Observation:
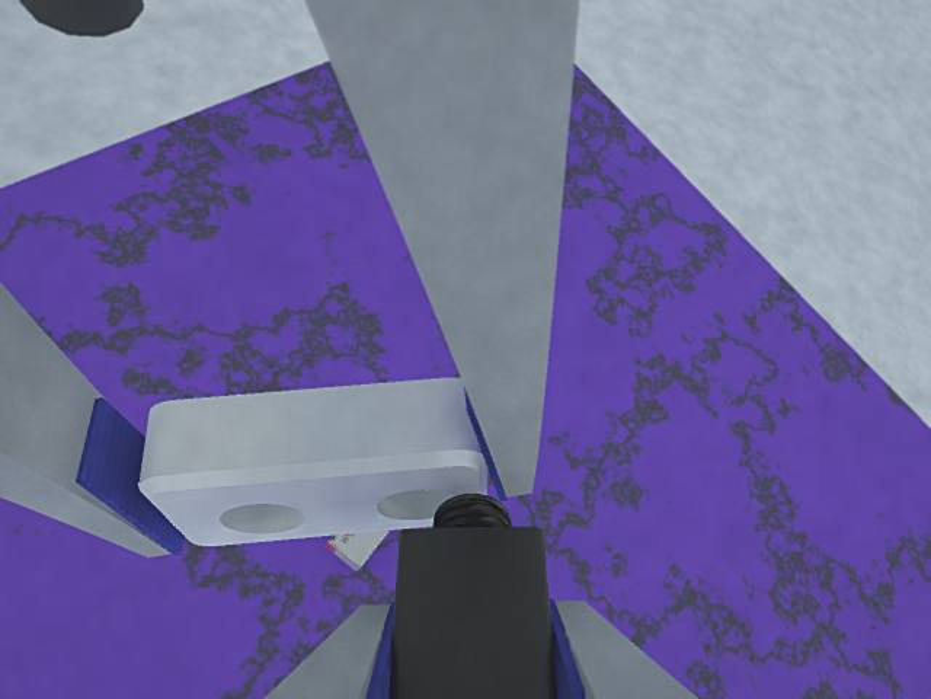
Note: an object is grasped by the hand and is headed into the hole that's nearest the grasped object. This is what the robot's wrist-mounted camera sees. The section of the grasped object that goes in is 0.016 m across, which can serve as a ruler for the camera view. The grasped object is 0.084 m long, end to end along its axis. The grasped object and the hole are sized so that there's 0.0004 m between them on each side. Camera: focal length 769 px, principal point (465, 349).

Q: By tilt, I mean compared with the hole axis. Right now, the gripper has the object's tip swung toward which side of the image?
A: Right
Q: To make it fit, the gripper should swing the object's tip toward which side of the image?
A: Left
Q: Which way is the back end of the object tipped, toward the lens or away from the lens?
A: Toward the lens
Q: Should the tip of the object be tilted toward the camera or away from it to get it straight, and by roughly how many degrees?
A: Toward the camera, 23.2°
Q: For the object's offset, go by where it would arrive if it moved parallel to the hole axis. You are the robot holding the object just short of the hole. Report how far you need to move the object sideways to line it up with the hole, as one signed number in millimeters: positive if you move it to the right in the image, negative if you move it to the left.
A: -10.7 mm
